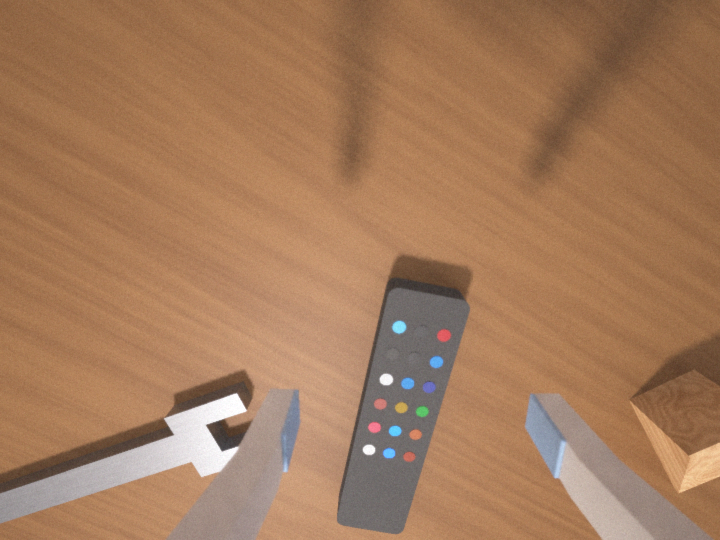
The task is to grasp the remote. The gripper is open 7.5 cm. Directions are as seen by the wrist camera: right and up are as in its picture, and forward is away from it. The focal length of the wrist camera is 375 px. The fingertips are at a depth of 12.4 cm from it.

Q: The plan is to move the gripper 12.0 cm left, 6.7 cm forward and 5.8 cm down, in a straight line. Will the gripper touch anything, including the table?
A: No

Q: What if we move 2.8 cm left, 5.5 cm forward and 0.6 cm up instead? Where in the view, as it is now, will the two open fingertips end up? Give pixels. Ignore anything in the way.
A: [259, 350] and [416, 353]

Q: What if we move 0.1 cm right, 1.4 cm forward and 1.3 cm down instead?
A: [310, 425] and [513, 429]

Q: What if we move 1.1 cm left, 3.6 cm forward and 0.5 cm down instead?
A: [287, 388] and [462, 391]

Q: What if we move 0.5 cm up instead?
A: [299, 389] and [527, 393]

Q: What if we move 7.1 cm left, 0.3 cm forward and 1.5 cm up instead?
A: [92, 357] and [312, 361]

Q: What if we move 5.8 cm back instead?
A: [246, 525] and [678, 536]

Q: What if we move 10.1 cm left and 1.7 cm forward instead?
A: [39, 389] and [236, 392]

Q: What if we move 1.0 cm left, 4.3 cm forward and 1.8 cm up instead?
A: [292, 330] and [460, 333]
